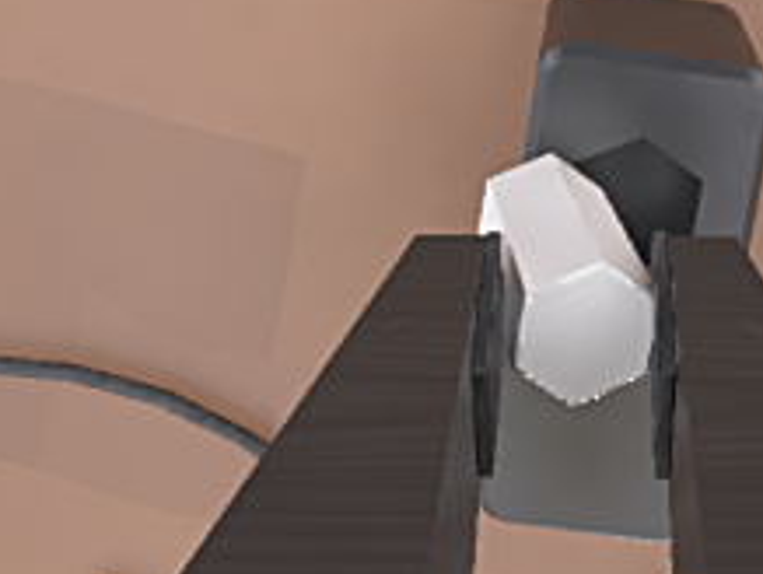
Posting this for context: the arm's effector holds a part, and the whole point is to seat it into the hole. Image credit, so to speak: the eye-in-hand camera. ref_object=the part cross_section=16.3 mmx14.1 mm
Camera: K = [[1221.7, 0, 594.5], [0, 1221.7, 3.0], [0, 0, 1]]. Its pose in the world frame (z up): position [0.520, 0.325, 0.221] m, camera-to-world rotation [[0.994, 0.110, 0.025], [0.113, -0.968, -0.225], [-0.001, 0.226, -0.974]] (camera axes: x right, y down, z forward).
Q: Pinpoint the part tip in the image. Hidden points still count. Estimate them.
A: (539, 214)

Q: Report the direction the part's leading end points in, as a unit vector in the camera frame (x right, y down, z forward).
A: [-0.21, -0.26, 0.94]

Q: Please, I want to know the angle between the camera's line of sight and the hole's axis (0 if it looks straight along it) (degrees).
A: 23 degrees

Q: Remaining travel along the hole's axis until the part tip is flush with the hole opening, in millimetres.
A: 3.1 mm

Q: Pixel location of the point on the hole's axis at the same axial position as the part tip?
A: (632, 217)

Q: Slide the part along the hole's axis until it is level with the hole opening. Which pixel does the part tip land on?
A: (540, 204)

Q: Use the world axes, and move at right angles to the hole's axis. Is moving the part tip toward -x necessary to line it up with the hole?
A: No

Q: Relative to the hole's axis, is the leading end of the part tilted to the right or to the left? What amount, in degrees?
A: Left, 12 degrees

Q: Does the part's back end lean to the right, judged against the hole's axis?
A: Yes

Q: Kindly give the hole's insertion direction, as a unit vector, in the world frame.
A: [0.00, 0.00, -1.00]

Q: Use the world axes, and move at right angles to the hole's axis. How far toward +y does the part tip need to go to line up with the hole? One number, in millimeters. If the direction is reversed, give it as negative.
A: 0.9

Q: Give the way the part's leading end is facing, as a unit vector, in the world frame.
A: [-0.22, 0.01, -0.98]

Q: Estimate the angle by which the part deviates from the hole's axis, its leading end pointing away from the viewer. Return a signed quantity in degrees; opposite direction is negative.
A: -2

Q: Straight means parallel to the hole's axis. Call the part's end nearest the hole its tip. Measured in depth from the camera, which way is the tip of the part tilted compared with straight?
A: Toward the camera
